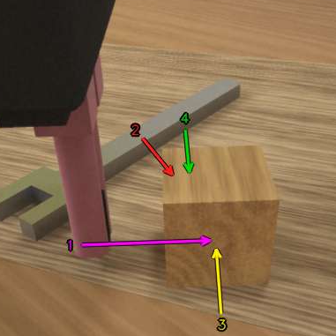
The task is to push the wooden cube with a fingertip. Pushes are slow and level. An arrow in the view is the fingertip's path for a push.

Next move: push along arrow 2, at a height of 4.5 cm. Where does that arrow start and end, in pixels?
From (143, 139) to (172, 174)

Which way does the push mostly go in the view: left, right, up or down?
down

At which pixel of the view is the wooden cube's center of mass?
(214, 215)

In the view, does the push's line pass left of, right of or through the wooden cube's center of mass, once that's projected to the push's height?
Left of it

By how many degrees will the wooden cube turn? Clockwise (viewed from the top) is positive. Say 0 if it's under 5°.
-23
